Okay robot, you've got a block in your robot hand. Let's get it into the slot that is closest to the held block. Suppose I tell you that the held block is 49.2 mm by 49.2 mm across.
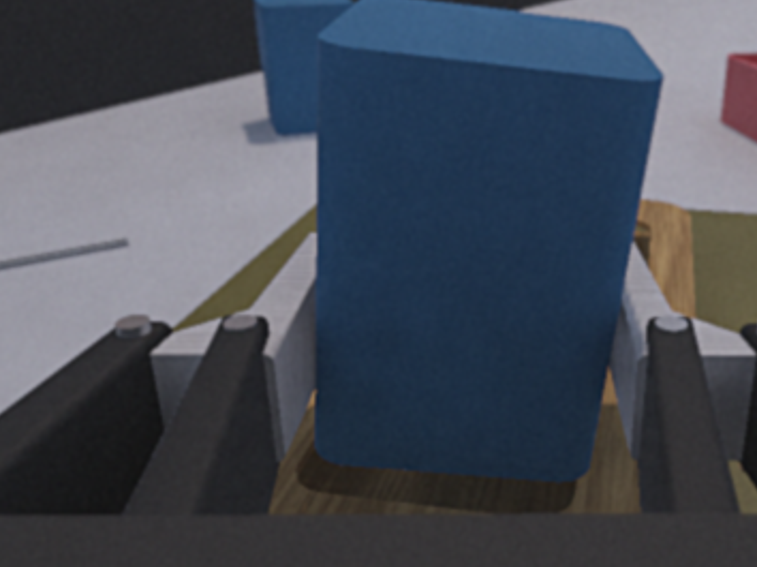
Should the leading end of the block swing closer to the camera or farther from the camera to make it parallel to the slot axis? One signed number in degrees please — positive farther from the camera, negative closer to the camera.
-1
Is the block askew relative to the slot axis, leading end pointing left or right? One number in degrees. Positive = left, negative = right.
6
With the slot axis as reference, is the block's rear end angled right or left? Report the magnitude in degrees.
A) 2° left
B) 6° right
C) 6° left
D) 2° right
B
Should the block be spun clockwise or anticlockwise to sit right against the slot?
clockwise
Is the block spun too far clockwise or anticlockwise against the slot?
anticlockwise
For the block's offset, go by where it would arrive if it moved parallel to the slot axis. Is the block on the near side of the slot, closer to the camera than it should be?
No
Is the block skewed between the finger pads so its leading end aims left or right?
left
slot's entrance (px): [458, 418]
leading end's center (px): [460, 391]
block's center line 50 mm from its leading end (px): [483, 151]
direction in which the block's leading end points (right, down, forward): [-0.12, 0.90, 0.42]
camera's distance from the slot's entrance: 16.4 cm
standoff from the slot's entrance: 4.5 mm
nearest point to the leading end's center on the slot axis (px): [457, 398]
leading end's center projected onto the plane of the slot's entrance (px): [460, 410]
